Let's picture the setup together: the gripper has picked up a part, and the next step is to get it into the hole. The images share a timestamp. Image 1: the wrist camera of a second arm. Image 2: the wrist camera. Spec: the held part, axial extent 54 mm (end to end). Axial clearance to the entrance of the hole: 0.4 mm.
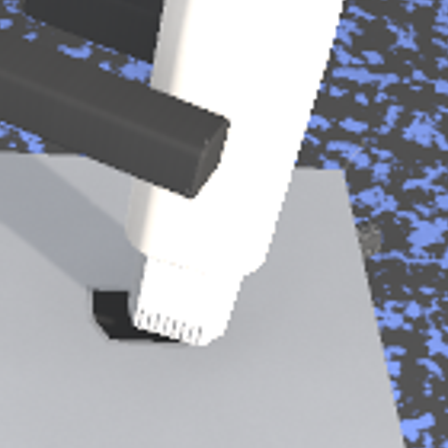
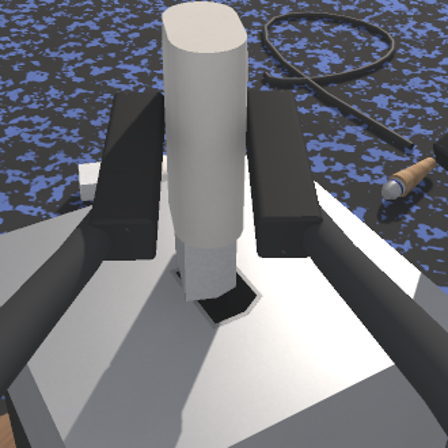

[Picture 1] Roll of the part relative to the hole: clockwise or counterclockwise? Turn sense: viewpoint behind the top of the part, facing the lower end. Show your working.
Across its lower end, its midline runs from (129, 301) to (224, 329)
Matched to the hole, that would run from (126, 313) to (225, 318)
So it's rolled about 20° clockwise
So: Clockwise
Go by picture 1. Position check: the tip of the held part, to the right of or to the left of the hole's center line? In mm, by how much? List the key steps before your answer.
Lower end at (176, 315), hole at (144, 316)
Gap along the axis ≈ 0.4 mm
Pushed straight in, it lands at (175, 317)
Its miss has a component of 30.4 px right
Scale that way ≈ 6.32 px/mm
Offset = 30.4 / 6.32 = 4.8 mm
So: Right, 4.8 mm
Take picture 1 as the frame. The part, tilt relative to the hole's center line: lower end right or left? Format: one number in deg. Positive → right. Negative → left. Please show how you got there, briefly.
Lower end at (176, 315)
30 mm back along its center line: (216, 150)
If it were straight, that would be at (216, 150)
The difference has a component of 0.0 px left
At about 7.4 px/mm, that's 0.0 / 7.4 = 0.0 mm
Its top leans asin(0.0 / 30) = 0° that way
So: 0
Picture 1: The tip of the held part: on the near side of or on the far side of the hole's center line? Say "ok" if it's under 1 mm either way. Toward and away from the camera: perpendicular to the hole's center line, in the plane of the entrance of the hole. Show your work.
Picture 1: lower end at (176, 315), hole at (144, 316)
Picture 2: lower end at (205, 271), hole at (218, 287)
Let g be the gap along the axis, d the offset away from picture 1's camera, and s the offset to the right in picture 1
s ≈ 4.8 mm
In picture 1 it looks 1.1 mm out along the axis: 0.74 g + 0.68 d - 0.01 s = 1.1
In picture 2 it looks -2.7 mm across the axis (right is positive): -0.95 d - 0.31 s = -2.7
Solving: g = 0.4 mm, d = 1.3 mm
So: Far side
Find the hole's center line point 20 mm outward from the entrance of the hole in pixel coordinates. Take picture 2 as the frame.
(219, 207)
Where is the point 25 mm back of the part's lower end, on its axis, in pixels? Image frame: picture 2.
(204, 170)
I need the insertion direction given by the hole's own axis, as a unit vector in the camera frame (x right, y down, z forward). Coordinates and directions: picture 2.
[0.01, 0.84, 0.55]
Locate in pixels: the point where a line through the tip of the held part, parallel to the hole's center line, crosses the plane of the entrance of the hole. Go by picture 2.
(205, 273)
